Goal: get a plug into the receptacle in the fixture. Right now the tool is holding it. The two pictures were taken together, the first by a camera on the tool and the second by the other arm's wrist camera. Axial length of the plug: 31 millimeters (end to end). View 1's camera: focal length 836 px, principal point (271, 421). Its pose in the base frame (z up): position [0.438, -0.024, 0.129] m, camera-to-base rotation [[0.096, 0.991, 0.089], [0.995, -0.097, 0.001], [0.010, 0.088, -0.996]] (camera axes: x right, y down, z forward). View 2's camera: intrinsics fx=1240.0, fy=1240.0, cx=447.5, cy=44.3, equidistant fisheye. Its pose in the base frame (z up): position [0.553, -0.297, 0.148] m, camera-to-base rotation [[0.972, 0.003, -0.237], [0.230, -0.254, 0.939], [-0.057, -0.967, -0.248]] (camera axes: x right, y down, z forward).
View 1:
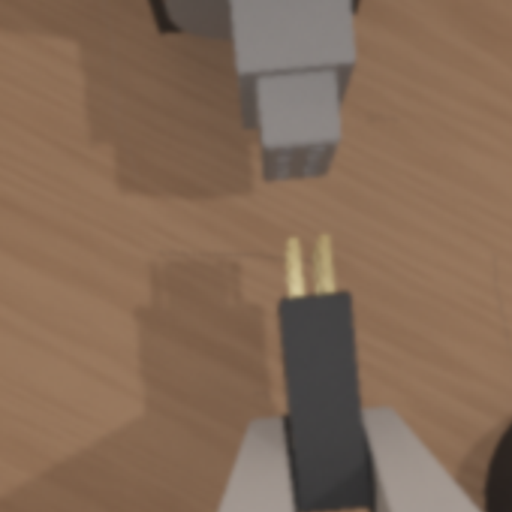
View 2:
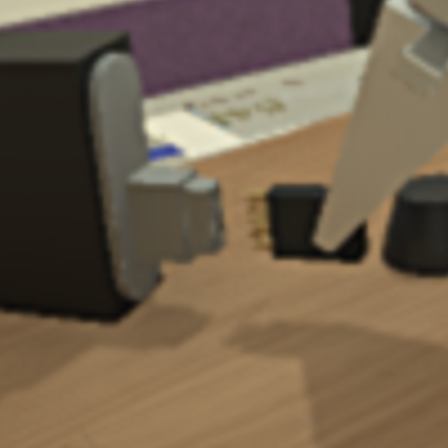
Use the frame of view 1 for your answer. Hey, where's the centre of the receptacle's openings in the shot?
(298, 163)
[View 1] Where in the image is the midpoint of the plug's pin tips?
(305, 244)
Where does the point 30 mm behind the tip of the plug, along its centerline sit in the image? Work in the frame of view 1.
(328, 487)
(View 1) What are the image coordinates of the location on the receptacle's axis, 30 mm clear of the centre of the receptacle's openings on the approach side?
(321, 411)
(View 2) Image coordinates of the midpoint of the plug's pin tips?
(250, 219)
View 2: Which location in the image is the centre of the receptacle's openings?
(217, 217)
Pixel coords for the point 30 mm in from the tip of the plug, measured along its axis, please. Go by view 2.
(358, 225)
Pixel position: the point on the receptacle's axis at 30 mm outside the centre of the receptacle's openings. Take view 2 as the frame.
(323, 223)
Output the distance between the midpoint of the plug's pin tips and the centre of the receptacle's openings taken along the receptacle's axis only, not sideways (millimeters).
9.6 mm
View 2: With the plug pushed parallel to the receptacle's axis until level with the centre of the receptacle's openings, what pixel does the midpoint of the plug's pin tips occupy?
(217, 217)
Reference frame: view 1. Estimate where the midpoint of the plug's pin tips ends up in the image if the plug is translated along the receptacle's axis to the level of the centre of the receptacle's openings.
(298, 164)
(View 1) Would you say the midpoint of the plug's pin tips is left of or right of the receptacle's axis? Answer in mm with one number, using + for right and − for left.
-0.1
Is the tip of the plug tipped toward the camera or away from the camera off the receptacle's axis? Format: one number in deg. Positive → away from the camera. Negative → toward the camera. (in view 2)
0
